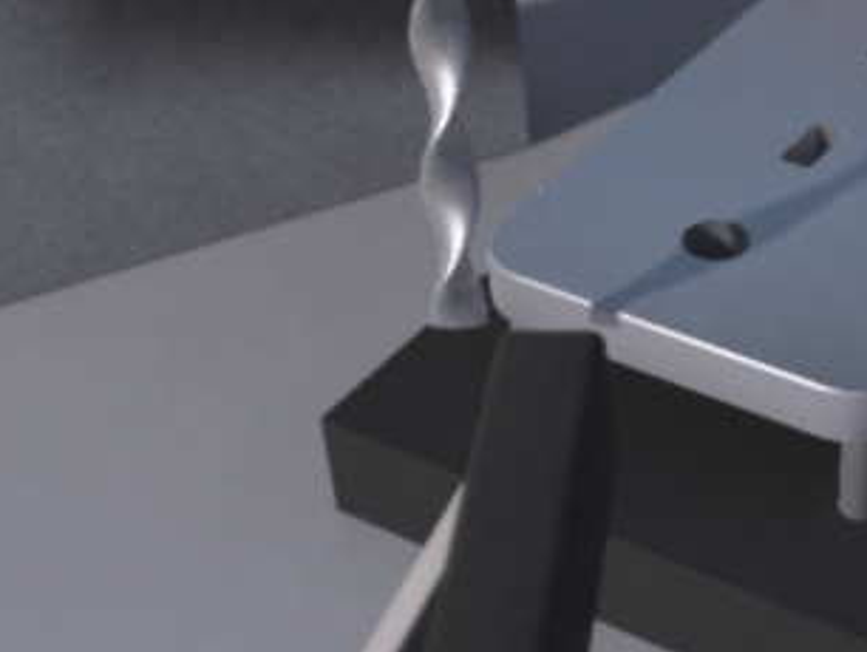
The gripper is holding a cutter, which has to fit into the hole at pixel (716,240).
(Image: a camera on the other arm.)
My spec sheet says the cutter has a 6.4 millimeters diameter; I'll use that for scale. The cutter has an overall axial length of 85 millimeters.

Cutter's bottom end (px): (458, 322)
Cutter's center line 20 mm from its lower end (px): (447, 150)
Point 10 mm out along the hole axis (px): (714, 171)
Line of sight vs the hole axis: 54°
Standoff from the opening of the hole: 7.2 mm
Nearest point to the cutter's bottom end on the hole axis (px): (715, 191)
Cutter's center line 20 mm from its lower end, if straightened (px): (440, 168)
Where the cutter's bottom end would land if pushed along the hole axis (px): (464, 373)
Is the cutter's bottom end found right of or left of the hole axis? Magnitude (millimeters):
30.0 mm left
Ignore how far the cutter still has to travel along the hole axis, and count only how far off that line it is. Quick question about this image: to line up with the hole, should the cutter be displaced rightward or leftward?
It should be displaced rightward.
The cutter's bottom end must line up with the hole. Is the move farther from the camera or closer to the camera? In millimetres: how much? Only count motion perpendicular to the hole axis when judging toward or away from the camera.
22.7 mm farther
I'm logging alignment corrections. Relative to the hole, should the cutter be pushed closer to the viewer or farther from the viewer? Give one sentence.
It should be pushed farther from the viewer.
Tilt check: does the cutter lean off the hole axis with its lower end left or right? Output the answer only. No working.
Left
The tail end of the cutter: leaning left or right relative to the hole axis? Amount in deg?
2° right
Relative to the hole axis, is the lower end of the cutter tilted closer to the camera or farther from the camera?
Closer
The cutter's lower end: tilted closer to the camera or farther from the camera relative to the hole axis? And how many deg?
12° closer
